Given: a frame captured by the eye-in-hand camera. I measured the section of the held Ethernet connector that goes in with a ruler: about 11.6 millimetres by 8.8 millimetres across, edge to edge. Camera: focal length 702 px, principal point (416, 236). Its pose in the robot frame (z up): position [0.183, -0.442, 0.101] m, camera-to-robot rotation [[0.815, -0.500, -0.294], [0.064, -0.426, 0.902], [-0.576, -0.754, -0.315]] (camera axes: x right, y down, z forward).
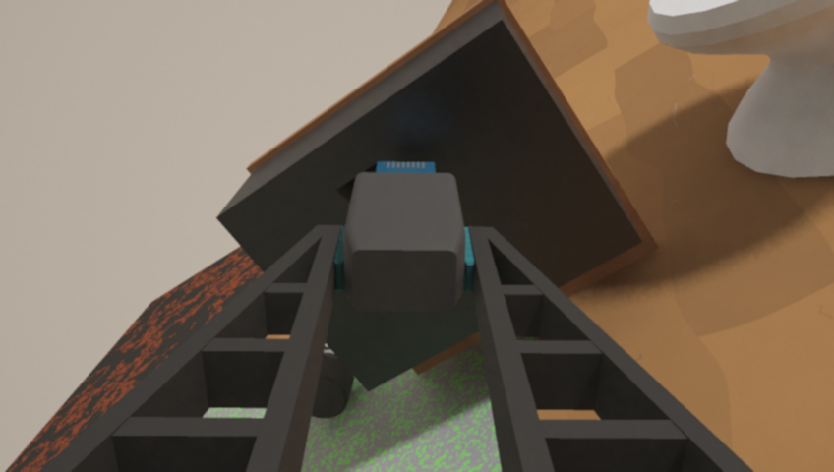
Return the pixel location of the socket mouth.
(367, 188)
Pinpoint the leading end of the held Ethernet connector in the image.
(405, 177)
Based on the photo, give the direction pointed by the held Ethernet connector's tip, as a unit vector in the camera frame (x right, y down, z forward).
[-0.01, -0.40, 0.92]
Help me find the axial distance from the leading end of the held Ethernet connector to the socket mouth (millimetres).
10 mm
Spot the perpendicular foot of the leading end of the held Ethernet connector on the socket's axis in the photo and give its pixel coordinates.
(362, 204)
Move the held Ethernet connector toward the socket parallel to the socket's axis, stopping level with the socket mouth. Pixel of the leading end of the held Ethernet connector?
(409, 161)
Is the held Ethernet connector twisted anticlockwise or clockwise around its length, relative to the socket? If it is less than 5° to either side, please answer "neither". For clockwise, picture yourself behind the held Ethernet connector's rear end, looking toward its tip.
clockwise
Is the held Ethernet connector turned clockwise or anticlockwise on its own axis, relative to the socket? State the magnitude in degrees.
clockwise, 36°
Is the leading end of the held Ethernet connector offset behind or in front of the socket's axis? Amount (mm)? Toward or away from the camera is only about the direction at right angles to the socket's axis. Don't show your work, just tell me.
in front, 9 mm
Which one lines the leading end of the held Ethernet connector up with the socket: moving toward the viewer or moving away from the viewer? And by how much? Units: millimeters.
away, 9 mm
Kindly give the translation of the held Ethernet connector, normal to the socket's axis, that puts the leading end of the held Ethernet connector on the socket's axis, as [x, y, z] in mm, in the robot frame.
[-11.3, 0.0, 0.1]
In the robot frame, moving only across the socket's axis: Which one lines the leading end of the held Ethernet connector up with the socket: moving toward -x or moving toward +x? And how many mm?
-x, 11 mm
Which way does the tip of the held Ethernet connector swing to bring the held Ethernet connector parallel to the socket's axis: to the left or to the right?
right
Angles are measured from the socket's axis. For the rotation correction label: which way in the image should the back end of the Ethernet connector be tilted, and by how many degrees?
Left, 4°
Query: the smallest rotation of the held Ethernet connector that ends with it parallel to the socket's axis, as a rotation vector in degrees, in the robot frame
[-1, 0, -5]
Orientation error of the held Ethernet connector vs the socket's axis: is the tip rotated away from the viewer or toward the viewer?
away
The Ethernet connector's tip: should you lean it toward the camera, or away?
toward
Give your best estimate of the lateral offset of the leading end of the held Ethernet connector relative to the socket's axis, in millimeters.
11 mm
